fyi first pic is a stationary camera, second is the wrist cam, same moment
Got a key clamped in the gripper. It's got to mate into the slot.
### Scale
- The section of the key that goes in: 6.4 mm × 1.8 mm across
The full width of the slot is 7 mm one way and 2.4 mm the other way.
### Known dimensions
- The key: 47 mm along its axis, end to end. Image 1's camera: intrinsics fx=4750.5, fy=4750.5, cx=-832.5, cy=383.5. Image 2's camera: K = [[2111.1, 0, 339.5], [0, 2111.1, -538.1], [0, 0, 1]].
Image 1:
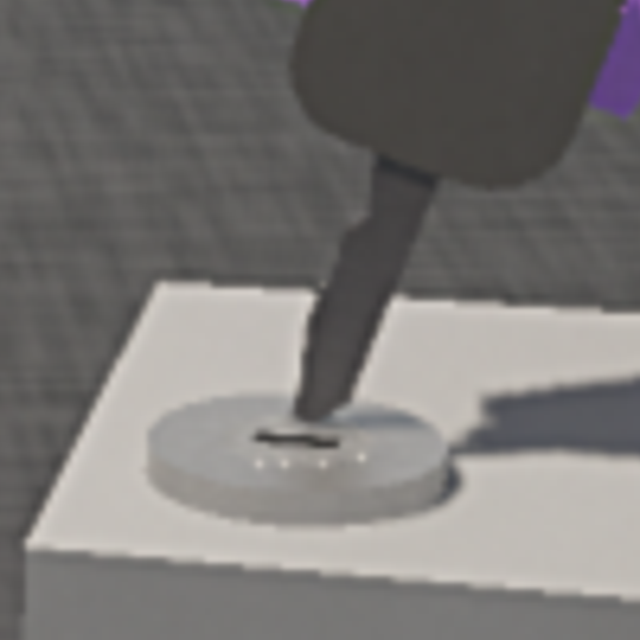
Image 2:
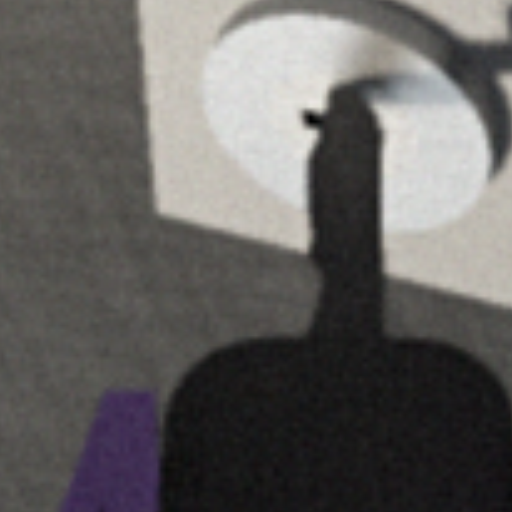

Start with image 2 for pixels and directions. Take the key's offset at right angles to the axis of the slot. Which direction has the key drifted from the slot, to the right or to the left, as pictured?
It has drifted to the left.

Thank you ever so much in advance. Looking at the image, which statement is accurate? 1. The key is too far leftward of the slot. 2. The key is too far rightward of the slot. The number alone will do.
1

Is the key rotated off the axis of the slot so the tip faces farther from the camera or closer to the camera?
Farther

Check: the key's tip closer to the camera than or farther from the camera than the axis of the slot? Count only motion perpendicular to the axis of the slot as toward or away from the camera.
Closer

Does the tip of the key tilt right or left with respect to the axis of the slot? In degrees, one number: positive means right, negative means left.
-16

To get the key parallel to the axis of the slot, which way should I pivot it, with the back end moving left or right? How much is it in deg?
16 deg left
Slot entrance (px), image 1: (296, 440)
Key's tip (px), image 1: (302, 418)
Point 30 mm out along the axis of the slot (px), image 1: (309, 90)
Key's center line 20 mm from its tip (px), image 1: (388, 200)
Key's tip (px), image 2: (339, 95)
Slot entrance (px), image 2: (343, 127)
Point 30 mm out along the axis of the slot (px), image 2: (210, 460)
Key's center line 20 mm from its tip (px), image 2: (339, 306)
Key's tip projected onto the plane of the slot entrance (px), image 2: (341, 91)
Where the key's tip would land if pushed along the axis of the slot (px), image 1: (302, 424)

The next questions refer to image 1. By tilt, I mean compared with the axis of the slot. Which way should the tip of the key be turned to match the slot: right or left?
Right

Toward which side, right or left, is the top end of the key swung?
right

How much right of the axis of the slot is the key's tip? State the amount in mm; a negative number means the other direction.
+0.4
